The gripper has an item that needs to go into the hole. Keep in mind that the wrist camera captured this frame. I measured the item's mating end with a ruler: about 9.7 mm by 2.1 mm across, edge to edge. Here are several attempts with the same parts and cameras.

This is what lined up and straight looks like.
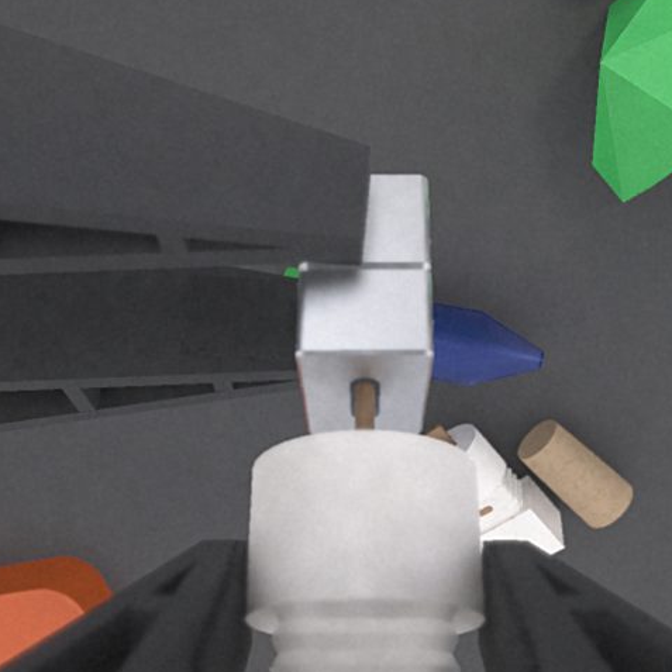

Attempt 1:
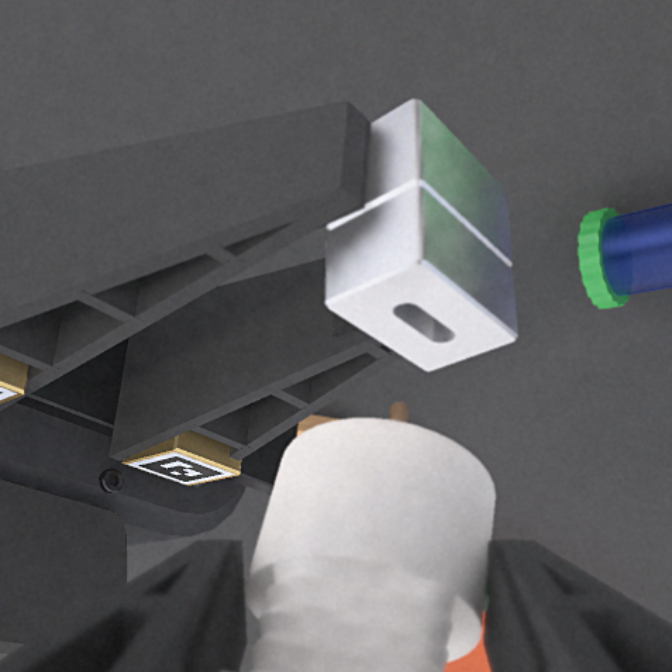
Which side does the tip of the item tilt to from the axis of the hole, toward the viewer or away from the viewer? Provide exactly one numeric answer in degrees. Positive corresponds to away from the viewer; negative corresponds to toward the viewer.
15

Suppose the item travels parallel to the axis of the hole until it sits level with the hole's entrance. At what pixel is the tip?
[397, 340]

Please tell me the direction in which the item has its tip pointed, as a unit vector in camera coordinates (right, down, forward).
[0.18, -0.80, 0.57]

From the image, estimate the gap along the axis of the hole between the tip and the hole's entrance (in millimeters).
12

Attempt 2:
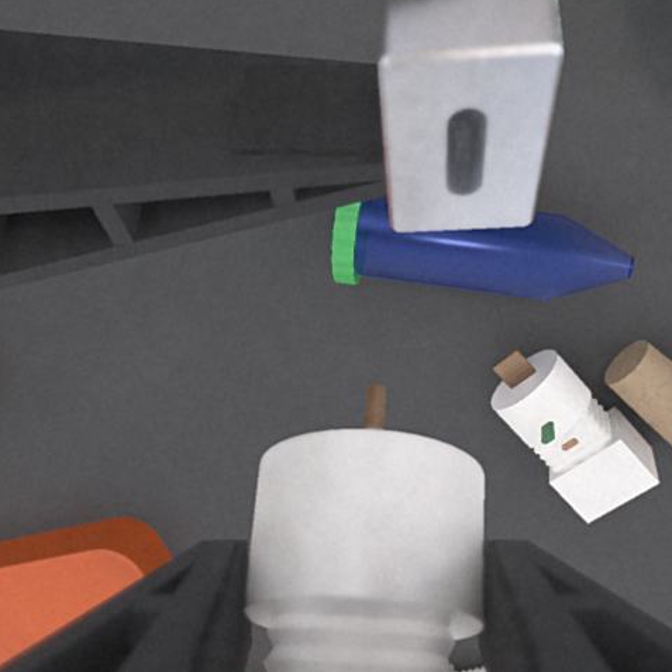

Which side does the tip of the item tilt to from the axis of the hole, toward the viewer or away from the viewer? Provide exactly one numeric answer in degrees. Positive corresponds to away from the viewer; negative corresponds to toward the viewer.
1

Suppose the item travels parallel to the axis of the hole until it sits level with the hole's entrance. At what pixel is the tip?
[375, 316]

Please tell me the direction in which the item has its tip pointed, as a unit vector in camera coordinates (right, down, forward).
[0.06, -0.93, 0.37]

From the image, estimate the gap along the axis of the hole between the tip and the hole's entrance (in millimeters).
11

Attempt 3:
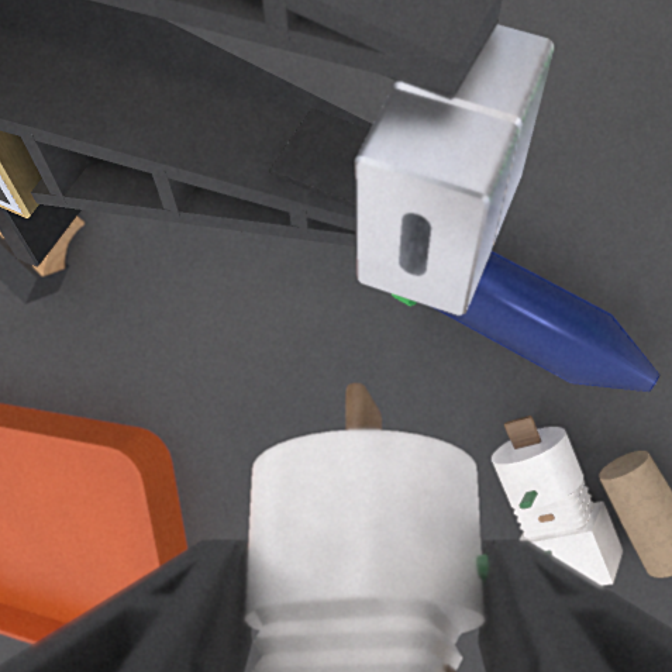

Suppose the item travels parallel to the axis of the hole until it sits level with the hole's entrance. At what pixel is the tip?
[412, 292]

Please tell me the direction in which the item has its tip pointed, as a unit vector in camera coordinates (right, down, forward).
[0.00, -0.93, 0.36]

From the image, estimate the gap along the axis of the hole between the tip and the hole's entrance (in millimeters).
16
